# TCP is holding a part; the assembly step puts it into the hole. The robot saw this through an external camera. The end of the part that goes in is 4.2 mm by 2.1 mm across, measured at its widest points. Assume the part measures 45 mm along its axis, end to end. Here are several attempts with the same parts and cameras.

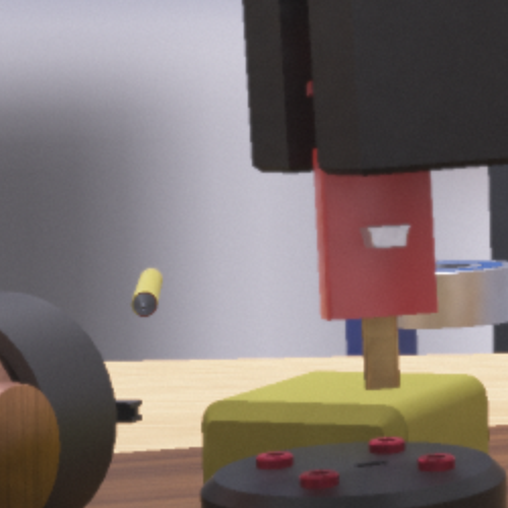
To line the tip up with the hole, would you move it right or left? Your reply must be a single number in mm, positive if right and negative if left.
-1.5
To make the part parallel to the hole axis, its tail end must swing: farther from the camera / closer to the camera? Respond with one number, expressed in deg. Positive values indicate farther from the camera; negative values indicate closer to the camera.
-4
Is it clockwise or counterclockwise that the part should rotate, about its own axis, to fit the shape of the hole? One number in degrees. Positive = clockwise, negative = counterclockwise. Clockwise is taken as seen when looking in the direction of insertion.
-15
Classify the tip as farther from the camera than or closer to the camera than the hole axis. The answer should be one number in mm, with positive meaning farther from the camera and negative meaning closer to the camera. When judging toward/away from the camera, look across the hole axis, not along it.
-3.1
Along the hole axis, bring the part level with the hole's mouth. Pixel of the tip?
(384, 467)

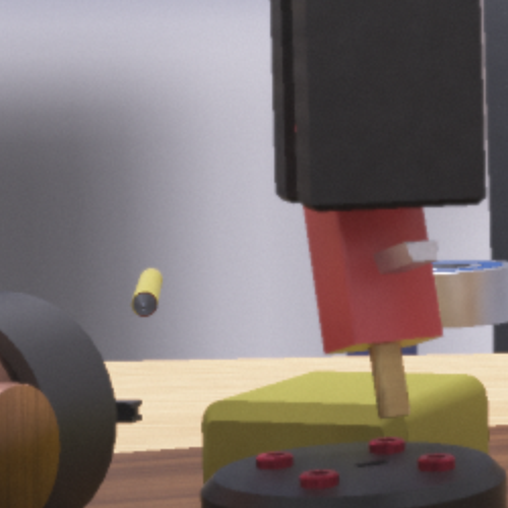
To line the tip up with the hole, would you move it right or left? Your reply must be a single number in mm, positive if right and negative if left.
-2.8
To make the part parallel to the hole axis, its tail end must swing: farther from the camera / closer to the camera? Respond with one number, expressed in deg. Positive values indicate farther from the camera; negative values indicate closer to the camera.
-13
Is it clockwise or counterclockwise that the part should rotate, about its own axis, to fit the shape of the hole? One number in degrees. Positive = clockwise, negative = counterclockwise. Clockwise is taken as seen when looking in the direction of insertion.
11
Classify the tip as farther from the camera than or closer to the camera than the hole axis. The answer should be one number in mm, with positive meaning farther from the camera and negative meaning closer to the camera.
-0.6
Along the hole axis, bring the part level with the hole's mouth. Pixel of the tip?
(396, 463)

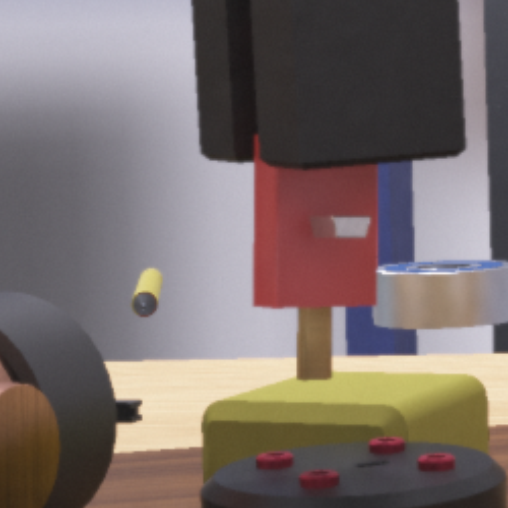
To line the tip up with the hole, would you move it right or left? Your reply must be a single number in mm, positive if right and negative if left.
6.5
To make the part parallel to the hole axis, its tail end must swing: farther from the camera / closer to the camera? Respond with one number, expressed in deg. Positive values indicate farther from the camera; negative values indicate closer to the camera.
-3
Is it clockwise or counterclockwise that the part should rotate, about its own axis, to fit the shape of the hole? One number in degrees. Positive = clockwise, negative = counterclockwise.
0
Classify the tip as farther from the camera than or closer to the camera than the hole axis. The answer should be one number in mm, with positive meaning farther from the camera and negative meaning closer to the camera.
-2.7
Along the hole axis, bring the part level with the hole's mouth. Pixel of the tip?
(317, 471)

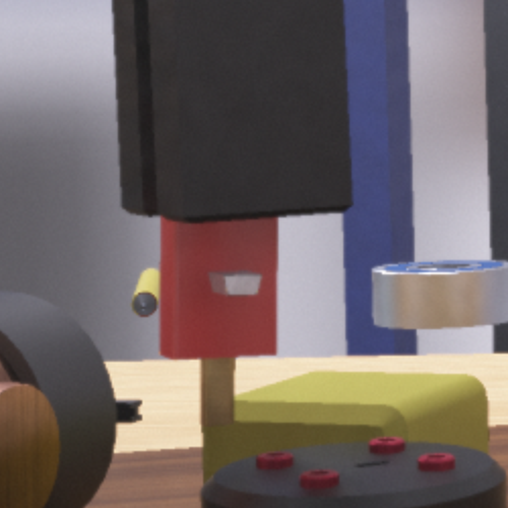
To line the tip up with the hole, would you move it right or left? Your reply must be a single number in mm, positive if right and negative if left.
18.2
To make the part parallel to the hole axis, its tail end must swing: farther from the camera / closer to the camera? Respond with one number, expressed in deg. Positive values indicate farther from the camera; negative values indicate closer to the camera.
-1
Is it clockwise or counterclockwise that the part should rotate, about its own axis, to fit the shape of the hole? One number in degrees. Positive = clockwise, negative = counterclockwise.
-4
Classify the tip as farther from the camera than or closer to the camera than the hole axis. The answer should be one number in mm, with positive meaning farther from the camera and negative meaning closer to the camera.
9.7
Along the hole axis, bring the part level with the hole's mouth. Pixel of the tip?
(218, 458)

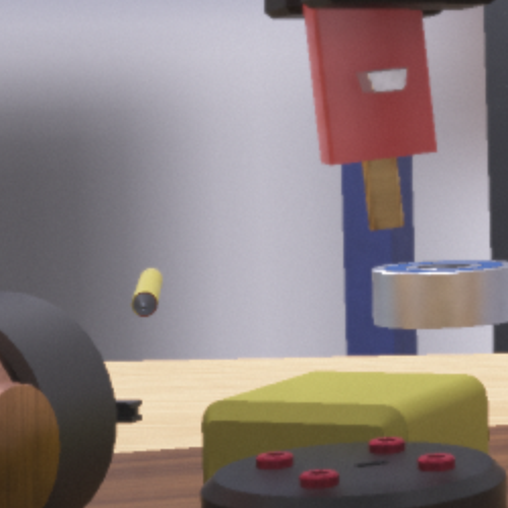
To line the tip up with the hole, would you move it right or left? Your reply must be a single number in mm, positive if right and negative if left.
-2.5
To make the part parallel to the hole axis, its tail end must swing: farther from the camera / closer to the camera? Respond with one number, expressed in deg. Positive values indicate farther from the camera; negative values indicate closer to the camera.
3
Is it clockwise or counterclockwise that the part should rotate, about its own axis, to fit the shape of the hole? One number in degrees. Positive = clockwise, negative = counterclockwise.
-13
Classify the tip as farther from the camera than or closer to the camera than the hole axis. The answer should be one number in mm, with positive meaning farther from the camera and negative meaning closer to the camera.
1.3
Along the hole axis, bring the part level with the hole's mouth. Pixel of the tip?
(393, 460)

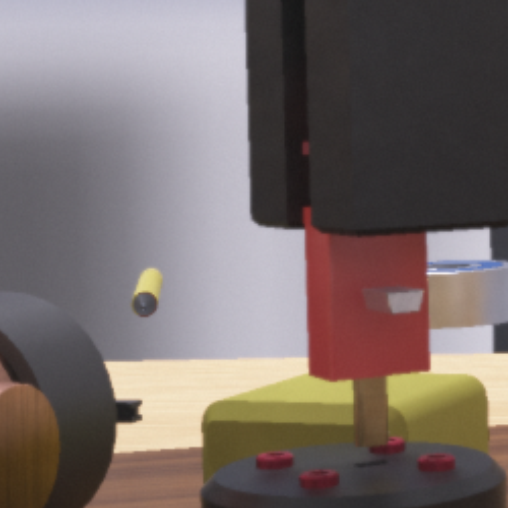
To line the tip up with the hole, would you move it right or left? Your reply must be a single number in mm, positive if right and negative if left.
0.0
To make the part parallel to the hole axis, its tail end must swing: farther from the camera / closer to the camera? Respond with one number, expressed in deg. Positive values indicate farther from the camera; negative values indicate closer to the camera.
0
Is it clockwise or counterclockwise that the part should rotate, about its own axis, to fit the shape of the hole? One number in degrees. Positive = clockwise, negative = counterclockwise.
0
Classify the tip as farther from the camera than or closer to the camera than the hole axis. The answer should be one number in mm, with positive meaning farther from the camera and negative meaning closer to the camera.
0.0
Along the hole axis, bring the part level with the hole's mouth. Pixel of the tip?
(372, 463)

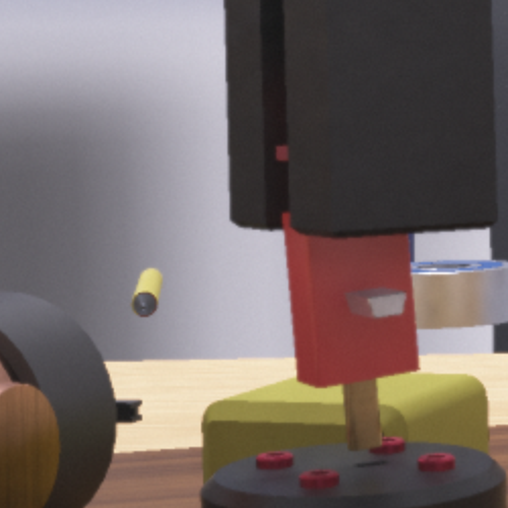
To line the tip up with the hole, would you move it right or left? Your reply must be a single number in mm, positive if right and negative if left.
0.8
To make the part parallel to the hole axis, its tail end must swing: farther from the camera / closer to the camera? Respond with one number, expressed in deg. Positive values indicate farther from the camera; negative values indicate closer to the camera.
2
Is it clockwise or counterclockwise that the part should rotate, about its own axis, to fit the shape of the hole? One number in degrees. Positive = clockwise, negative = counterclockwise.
-1
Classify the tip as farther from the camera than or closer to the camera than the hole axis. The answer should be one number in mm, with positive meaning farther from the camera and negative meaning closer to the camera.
-1.7
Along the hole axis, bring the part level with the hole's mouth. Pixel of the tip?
(365, 466)

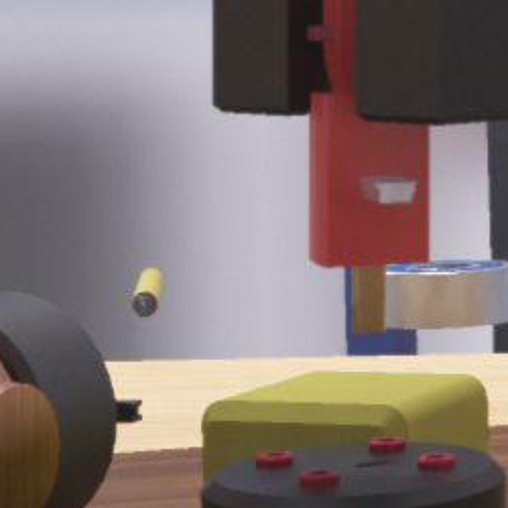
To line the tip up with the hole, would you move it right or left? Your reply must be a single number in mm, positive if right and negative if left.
0.0
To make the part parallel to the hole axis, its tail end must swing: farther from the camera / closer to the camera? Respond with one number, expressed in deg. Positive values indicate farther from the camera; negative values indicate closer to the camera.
4
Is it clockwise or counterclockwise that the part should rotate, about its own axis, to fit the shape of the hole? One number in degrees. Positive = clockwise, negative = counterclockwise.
-7
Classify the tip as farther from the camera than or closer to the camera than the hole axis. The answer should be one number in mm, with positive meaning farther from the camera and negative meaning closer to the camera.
0.0
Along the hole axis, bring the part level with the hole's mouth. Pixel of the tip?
(372, 463)
